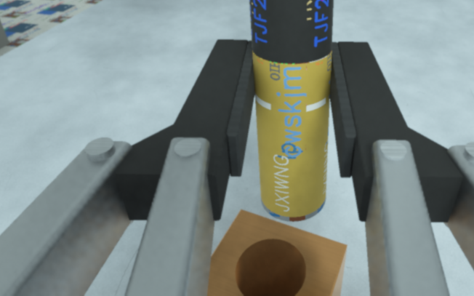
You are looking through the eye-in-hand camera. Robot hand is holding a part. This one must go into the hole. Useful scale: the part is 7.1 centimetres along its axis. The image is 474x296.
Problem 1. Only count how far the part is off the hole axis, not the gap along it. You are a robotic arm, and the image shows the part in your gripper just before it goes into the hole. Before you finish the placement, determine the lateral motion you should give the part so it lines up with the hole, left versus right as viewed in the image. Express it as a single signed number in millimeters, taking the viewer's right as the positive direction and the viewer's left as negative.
-7.3 mm
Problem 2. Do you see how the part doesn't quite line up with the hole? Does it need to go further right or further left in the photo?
It needs to go further left.
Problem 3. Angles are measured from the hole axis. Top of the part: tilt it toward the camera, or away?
Toward
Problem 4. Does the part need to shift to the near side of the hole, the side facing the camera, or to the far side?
near
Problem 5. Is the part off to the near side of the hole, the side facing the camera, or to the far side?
far
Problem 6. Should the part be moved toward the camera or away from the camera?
toward the camera
